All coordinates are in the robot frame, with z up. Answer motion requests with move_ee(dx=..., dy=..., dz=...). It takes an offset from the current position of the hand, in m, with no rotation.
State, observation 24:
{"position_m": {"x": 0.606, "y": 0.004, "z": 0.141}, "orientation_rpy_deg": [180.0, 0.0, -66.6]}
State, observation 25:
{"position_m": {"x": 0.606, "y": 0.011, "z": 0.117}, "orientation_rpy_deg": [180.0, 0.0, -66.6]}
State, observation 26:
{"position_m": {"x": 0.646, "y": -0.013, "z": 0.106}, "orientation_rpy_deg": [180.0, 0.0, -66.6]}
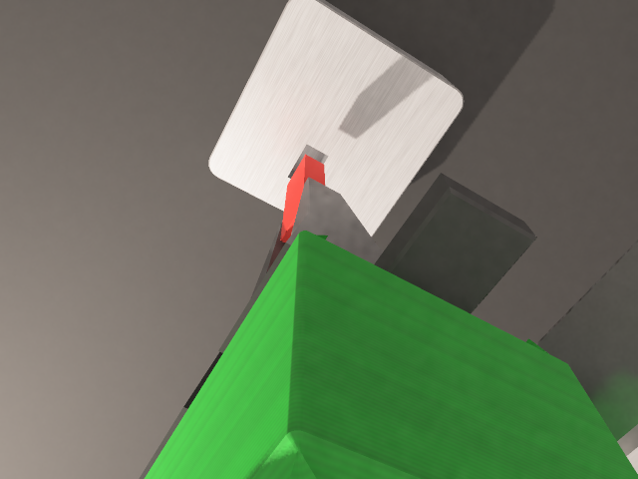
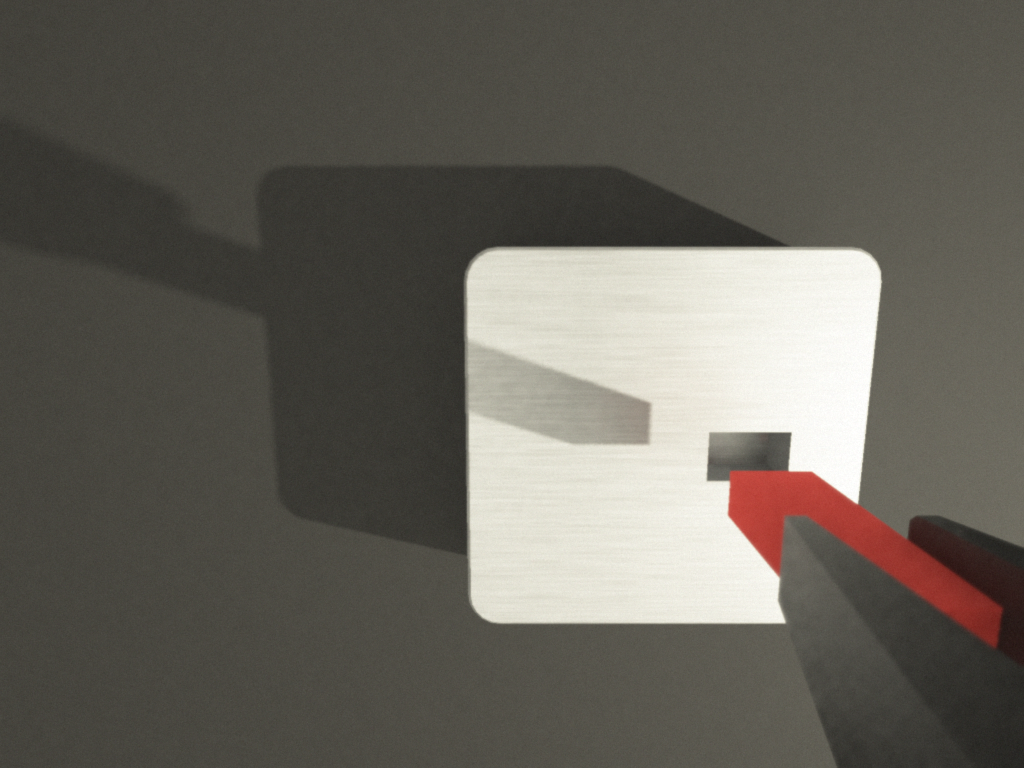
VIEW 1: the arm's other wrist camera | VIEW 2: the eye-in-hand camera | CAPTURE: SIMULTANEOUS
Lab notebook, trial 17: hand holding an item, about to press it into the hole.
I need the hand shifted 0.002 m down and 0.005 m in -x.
move_ee(dx=-0.005, dy=0.000, dz=-0.002)
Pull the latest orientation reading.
[180.0, 0.0, -66.6]
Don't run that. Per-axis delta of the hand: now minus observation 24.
{"x": 0.040, "y": -0.017, "z": -0.035}
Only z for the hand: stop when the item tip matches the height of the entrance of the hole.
move_ee(dx=0.000, dy=0.000, dz=-0.015)
